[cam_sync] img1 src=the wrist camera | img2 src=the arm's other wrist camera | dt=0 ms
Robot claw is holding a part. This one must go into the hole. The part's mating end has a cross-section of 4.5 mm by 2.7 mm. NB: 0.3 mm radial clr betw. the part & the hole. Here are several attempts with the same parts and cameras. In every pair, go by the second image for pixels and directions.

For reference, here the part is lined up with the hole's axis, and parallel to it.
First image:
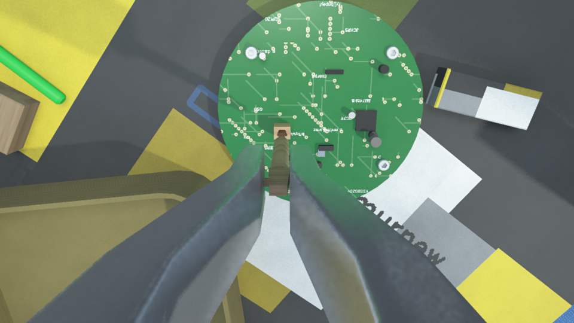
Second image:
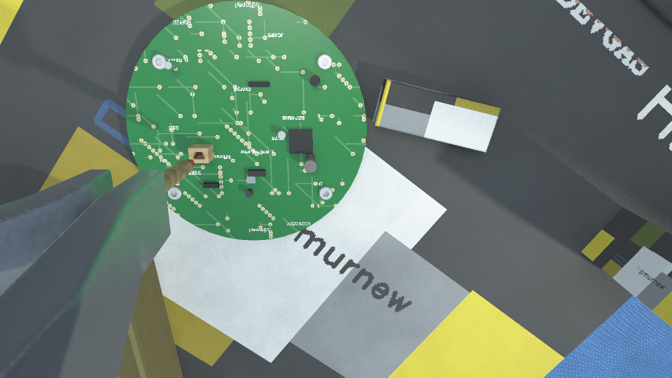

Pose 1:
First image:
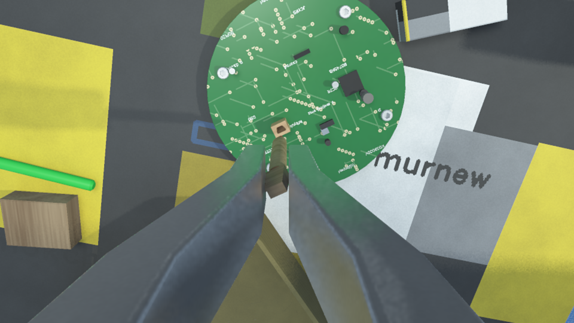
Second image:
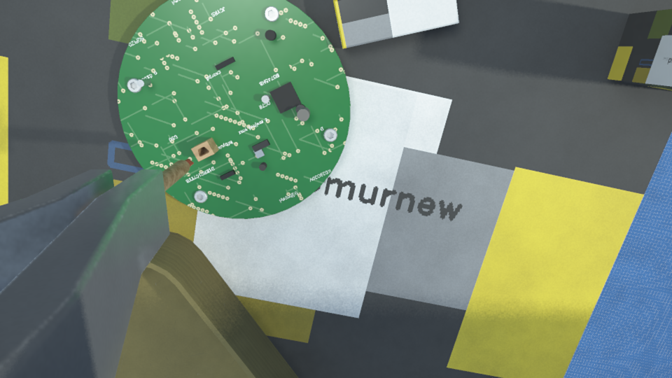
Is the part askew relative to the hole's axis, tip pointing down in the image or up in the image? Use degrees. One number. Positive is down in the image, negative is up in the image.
0
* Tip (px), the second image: [187, 162]

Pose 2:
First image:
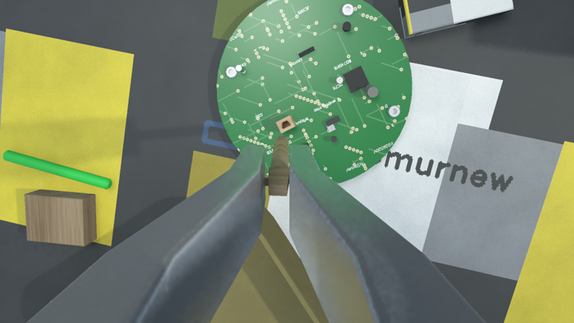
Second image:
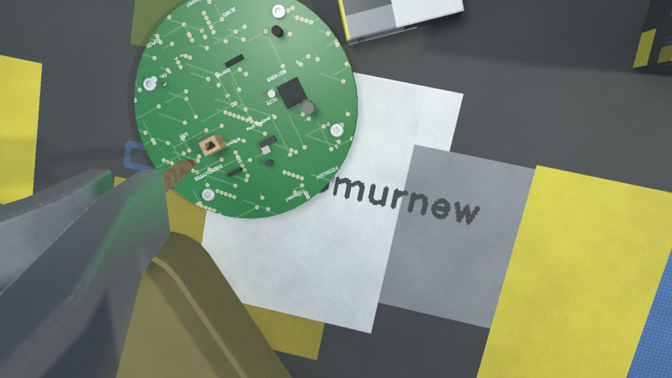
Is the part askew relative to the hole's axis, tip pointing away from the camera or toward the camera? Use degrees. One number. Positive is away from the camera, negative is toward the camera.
5
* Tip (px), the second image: [189, 162]

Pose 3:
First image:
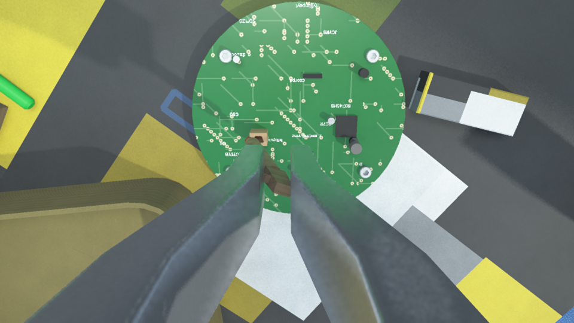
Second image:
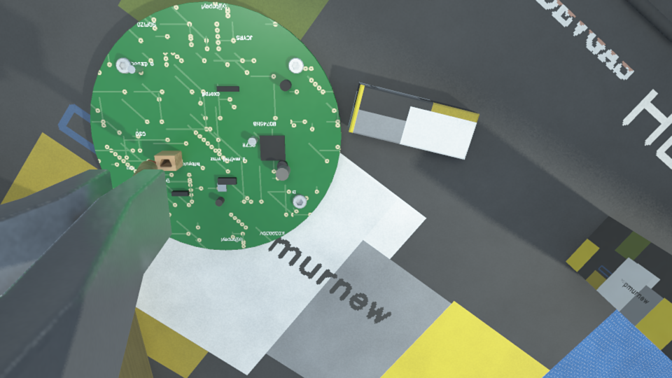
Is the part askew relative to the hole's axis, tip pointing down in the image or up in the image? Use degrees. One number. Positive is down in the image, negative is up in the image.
0
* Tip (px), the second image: [151, 163]

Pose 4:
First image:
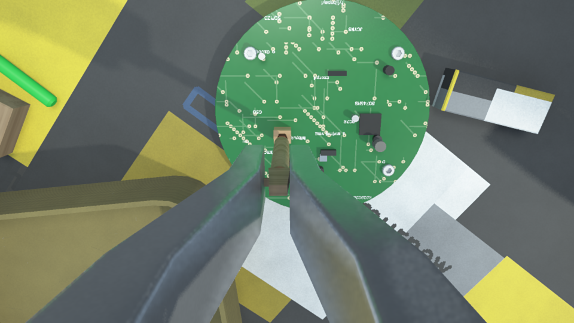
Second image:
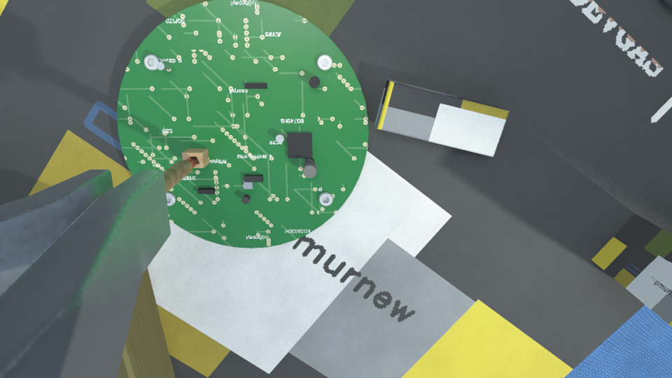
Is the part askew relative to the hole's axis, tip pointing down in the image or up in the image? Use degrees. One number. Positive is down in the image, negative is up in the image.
0
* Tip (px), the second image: [190, 162]

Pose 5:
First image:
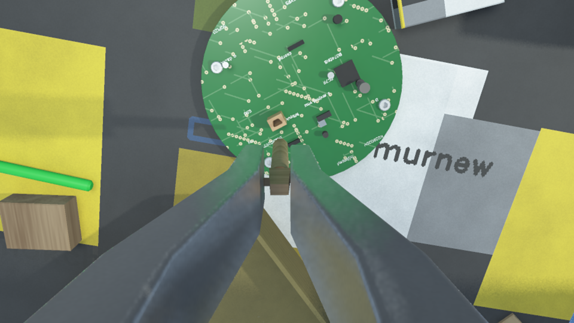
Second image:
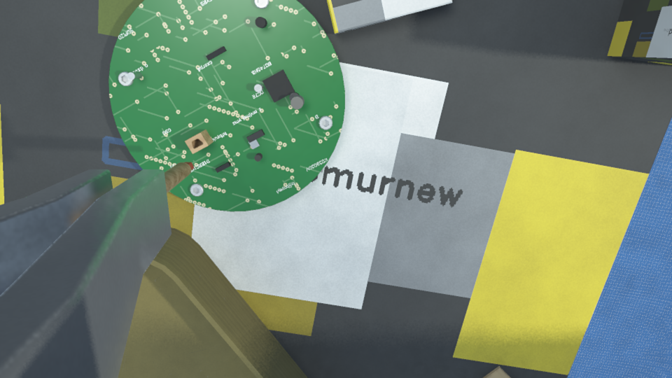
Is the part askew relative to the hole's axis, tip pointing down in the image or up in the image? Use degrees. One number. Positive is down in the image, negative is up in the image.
1
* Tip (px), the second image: [188, 165]
